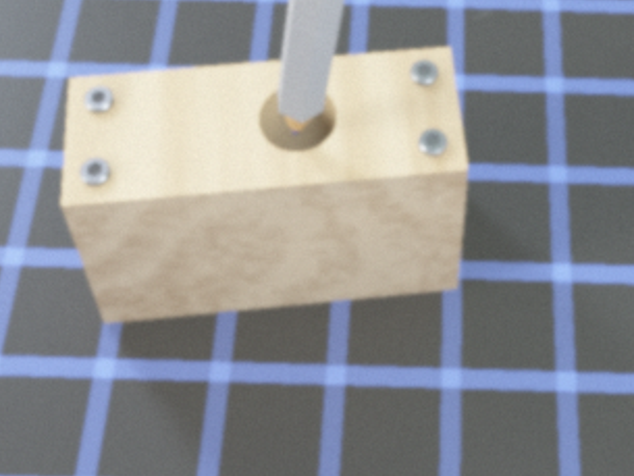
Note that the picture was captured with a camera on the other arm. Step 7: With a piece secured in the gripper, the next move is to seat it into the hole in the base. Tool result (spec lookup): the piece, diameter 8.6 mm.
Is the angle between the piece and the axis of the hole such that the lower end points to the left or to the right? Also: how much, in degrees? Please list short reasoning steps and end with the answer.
Lower end at (295, 132)
30 mm back along its center line: (308, 49)
If it were straight, that would be at (285, 35)
The difference has a component of 21.0 px to the right
At about 6.32 px/mm, that's 21.0 / 6.32 = 3.3 mm
Its back end leans asin(3.3 / 30) = 6° that way, so its lower end points to the left
Answer: left, 6°

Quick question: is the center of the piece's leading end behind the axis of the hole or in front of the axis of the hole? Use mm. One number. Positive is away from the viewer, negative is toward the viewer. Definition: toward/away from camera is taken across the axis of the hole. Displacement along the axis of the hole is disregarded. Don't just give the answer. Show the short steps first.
Lower end at (295, 132), hole at (297, 117)
Gap along the axis ≈ 0.2 mm
Pushed straight in, it lands at (295, 132)
Its miss has a component of 15.1 px toward the viewer
Scale that way ≈ 4.95 px/mm
Offset = 15.1 / 4.95 = 3.1 mm
Answer: -3.1

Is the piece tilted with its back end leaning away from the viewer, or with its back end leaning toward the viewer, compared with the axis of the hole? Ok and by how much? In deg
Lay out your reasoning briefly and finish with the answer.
Lower end at (295, 132)
30 mm back along its center line: (308, 49)
If it were straight, that would be at (285, 35)
The difference has a component of 14.9 px toward the viewer
At about 5.25 px/mm, that's 14.9 / 5.25 = 2.8 mm
Its back end leans asin(2.8 / 30) = 5° that way, so its lower end points away from the viewer
Answer: toward, 5°

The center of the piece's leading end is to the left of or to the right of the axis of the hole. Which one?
left

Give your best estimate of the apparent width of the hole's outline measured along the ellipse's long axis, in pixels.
79 px

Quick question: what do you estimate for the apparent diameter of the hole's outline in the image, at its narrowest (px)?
68 px

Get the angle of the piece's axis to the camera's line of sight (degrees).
26°
